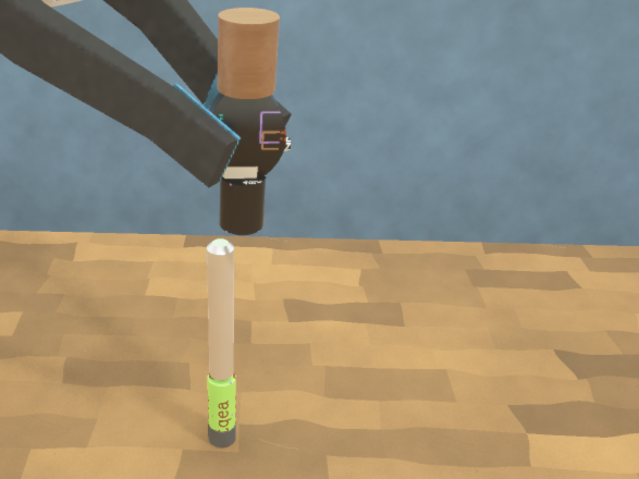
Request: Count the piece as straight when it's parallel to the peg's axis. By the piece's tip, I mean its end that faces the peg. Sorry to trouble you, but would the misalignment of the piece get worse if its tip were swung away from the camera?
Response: Yes
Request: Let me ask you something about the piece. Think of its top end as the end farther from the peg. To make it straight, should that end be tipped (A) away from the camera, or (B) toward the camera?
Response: A
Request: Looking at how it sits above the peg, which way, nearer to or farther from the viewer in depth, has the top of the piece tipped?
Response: Toward the viewer
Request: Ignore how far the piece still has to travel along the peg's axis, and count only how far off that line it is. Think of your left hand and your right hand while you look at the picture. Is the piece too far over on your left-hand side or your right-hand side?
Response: It's too far over on the right-hand side.
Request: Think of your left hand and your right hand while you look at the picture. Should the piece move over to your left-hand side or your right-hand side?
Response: It should move over to the left-hand side.
